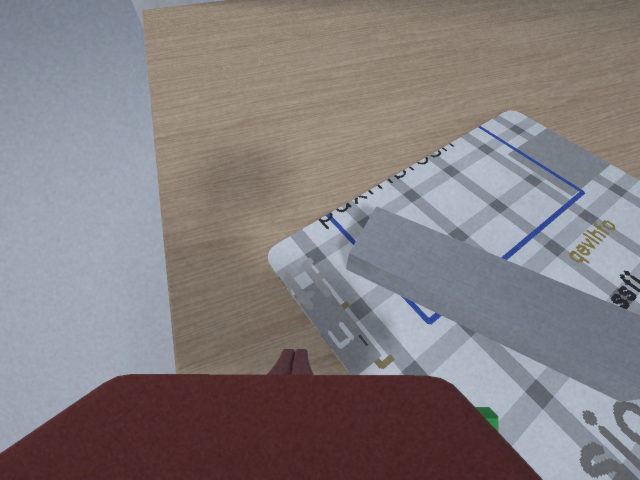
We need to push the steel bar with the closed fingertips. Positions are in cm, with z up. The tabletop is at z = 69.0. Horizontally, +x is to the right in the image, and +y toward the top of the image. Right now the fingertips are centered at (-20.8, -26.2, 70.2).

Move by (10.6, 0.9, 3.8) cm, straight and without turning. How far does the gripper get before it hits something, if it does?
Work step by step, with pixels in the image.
Path of the gripper's tip: (295, 358) to (549, 313)
Height above the table: 1.2 cm to 5.0 cm
Nothing is in the way.
Answer: All the way

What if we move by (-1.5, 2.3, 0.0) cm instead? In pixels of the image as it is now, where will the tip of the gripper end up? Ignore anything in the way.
(269, 313)

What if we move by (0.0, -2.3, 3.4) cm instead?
(287, 402)

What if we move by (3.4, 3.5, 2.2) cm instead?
(365, 274)

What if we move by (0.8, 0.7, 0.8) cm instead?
(310, 339)
